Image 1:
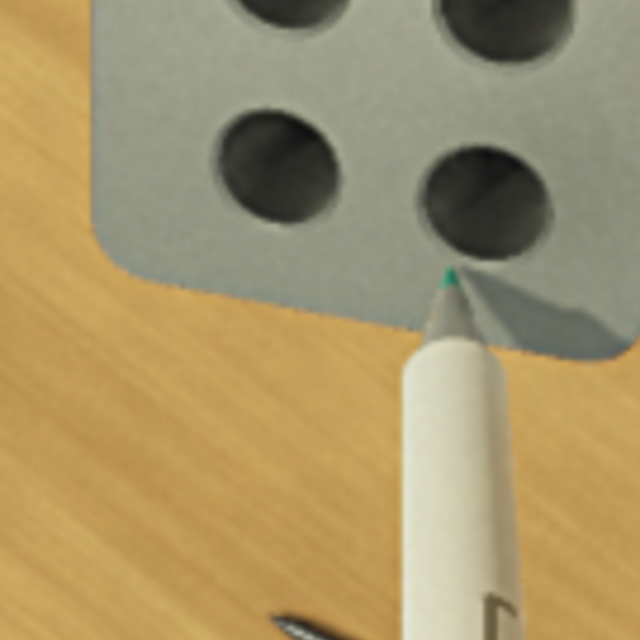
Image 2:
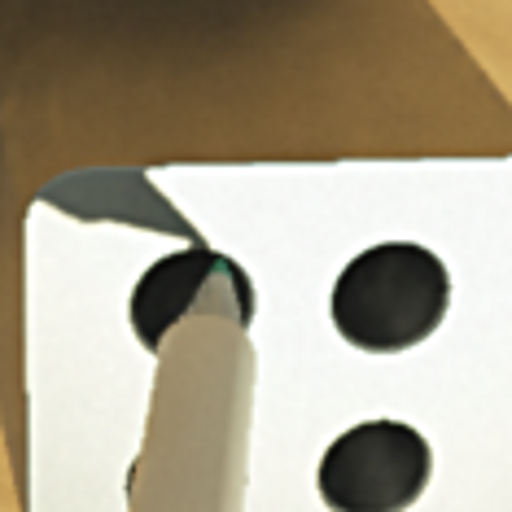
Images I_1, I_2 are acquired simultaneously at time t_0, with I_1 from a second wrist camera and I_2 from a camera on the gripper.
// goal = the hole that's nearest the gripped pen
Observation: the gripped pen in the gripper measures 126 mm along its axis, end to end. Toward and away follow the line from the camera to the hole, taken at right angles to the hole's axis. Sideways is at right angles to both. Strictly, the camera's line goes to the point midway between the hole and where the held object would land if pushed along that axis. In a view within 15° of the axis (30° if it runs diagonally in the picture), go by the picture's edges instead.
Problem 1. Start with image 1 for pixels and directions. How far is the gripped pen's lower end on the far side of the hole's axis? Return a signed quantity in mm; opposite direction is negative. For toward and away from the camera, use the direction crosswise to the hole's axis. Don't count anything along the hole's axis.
6

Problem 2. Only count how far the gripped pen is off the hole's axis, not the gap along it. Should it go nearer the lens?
Yes
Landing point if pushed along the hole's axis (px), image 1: (456, 259)
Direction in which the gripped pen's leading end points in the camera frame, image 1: [0.02, -0.50, 0.86]
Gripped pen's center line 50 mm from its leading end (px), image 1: (462, 588)
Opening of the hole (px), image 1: (483, 208)
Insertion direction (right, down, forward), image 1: [0.27, -0.48, 0.84]
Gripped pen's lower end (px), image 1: (450, 271)
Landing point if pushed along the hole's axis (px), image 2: (216, 251)
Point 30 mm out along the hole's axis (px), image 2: (254, 458)
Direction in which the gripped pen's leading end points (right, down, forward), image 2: [0.00, -0.56, 0.83]

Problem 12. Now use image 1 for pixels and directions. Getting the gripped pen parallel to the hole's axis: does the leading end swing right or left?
Right

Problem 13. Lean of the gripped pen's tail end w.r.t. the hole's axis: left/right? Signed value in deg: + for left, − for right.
-13.6
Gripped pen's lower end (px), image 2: (221, 262)

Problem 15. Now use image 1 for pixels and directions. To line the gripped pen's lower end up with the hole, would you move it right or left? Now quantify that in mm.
0 mm
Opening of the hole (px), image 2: (192, 306)
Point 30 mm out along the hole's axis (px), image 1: (404, 364)
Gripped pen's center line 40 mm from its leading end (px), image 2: (191, 472)
